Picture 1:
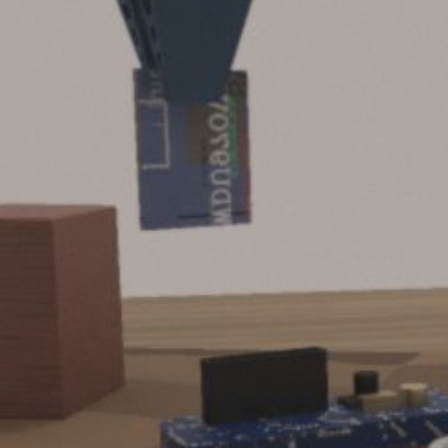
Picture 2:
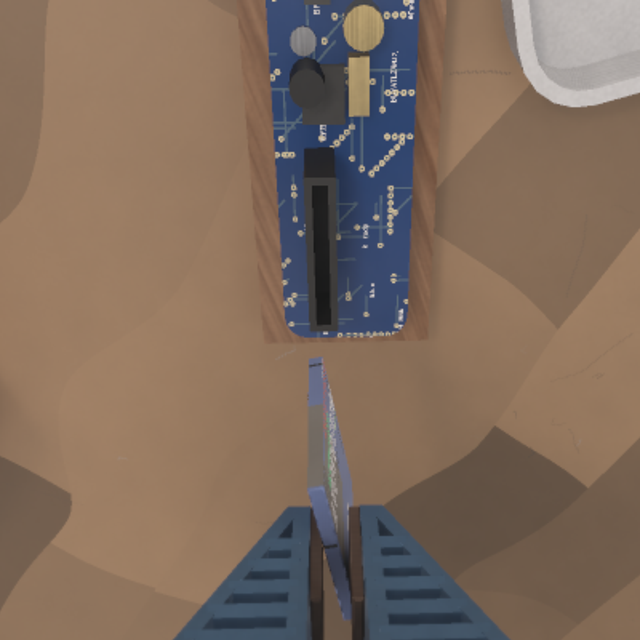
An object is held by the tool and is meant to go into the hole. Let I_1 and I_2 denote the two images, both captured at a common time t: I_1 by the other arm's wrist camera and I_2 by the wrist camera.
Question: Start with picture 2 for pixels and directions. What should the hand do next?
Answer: Turn the object 10° clockwise, as seen from its rear end. Move the object 1 mm left and 14 mm closer to the camera. Then slide it straight in.
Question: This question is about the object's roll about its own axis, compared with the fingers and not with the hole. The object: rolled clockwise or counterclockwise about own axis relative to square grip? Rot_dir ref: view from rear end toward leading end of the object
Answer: Counterclockwise
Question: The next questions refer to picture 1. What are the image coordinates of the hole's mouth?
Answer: (264, 354)
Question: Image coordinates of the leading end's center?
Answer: (197, 226)
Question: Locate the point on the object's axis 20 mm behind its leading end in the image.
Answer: (193, 129)
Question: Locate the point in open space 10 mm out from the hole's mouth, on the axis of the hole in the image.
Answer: (263, 309)
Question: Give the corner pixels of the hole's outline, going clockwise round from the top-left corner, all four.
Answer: (207, 359), (315, 347), (320, 349), (211, 361)
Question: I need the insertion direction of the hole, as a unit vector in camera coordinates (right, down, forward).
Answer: [-0.01, 0.99, 0.17]
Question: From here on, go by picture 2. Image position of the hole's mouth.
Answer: (321, 259)
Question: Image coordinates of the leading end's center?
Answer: (331, 423)
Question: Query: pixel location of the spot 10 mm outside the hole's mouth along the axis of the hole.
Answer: (322, 286)
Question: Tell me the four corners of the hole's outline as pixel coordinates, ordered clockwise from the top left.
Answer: (311, 185), (327, 185), (331, 325), (316, 325)
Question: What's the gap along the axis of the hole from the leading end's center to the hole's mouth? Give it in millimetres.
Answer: 29 mm
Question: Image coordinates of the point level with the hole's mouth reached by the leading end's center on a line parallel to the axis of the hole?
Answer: (329, 333)
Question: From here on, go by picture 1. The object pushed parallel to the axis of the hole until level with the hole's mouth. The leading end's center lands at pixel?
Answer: (202, 361)
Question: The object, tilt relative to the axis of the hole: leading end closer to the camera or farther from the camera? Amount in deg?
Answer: 0°
